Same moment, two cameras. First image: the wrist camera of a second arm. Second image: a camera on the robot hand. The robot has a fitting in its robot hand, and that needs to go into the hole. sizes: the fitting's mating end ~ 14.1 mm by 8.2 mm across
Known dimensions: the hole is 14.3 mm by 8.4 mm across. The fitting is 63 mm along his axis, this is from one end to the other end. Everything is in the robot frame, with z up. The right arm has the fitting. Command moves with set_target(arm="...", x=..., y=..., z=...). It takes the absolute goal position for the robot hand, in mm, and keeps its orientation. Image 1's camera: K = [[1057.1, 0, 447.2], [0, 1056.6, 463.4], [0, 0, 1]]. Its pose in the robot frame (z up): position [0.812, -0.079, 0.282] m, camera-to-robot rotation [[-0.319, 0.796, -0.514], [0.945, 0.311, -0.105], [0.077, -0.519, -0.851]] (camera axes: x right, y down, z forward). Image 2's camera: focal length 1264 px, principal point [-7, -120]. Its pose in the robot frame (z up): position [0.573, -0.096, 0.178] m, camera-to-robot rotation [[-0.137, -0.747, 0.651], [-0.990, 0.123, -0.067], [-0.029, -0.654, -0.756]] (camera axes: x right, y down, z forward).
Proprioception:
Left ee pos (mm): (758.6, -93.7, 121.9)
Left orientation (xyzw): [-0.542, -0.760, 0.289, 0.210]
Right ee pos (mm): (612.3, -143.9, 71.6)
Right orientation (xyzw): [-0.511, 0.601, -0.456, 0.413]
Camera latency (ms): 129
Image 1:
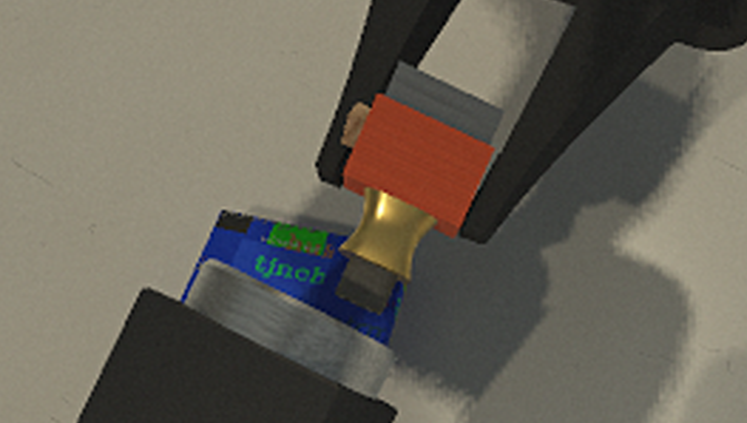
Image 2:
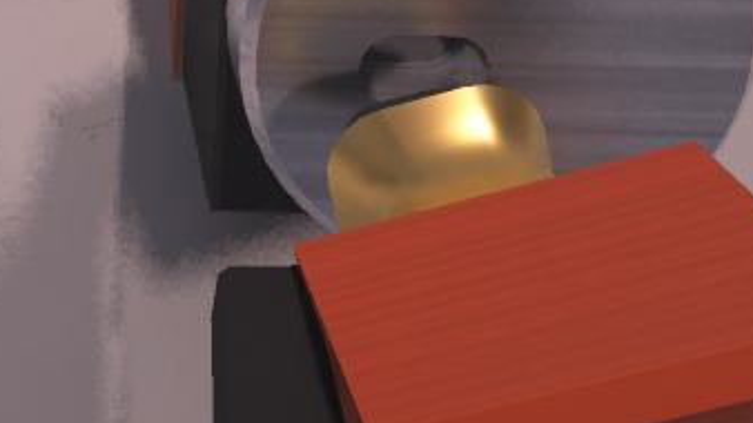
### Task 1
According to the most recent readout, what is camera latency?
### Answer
129 ms

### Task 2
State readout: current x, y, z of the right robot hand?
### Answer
(612.3, -143.9, 71.6)

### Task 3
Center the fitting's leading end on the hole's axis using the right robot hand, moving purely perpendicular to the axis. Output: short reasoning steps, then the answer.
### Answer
Now at (612.3, -143.9, 71.6)
Move by (1.3, -3.7, 3.1)
x: 612.3 + 1.3 = 613.6
y: -143.9 - 3.7 = -147.6
z: 71.6 + 3.1 = 74.7
Final answer: set_target(arm="right", x=613.6, y=-147.6, z=74.7)
